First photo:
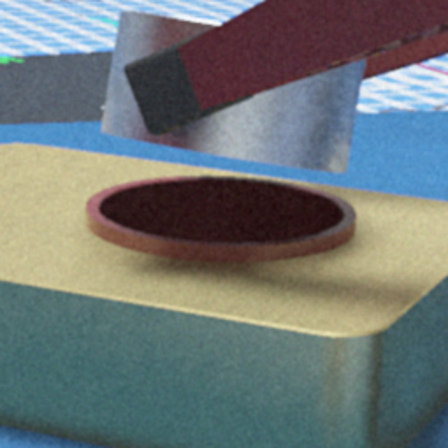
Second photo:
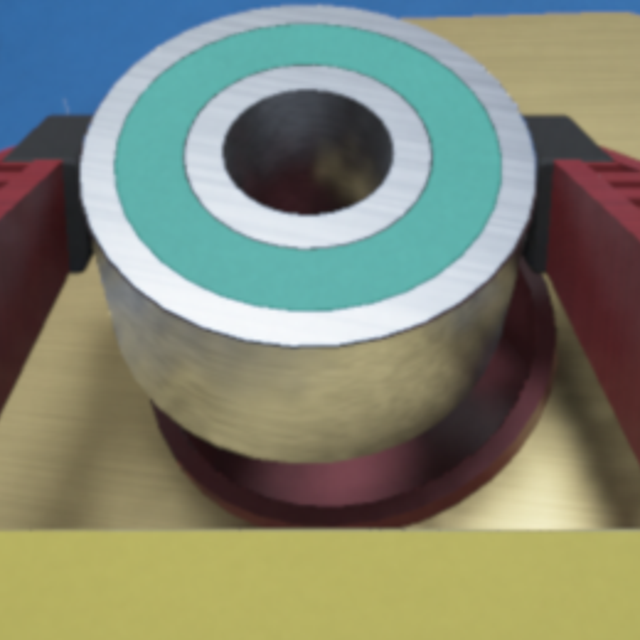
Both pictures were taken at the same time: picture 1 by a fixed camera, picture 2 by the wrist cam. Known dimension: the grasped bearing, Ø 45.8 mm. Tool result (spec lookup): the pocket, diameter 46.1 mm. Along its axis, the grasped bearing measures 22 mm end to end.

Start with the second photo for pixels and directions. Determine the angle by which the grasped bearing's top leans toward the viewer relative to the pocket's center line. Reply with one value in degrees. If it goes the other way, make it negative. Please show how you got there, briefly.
Lower end at (308, 276)
20 mm back along its center line: (308, 163)
If it were straight, that would be at (266, 152)
The difference has a component of 18.3 px toward the viewer
At about 6.35 px/mm, that's 18.3 / 6.35 = 2.9 mm
Its top leans asin(2.9 / 20) = 8° that way, so its lower end points away from the viewer
Answer: +8
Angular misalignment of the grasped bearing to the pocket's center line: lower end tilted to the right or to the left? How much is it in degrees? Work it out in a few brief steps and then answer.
Lower end at (308, 276)
20 mm back along its center line: (308, 163)
If it were straight, that would be at (266, 152)
The difference has a component of 36.1 px to the right
At about 9.71 px/mm, that's 36.1 / 9.71 = 3.7 mm
Its top leans asin(3.7 / 20) = 11° that way, so its lower end points to the left
Answer: 11° left
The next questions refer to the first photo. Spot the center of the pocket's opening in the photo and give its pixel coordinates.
(221, 208)
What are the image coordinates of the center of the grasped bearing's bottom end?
(223, 152)
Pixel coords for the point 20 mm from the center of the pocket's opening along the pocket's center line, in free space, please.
(224, 102)
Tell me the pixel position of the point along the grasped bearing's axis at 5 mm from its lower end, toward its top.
(228, 125)
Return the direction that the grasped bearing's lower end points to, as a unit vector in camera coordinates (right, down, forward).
[-0.17, 0.98, 0.15]
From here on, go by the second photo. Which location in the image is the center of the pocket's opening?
(345, 330)
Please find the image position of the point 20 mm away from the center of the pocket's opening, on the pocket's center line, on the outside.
(311, 220)
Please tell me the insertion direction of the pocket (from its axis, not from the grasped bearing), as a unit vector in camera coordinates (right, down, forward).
[0.21, 0.73, 0.65]
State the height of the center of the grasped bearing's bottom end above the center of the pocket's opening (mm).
11.3
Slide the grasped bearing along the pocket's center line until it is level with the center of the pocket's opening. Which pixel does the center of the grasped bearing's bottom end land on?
(327, 335)
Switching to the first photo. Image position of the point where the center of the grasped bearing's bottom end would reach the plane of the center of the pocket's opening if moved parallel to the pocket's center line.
(221, 211)
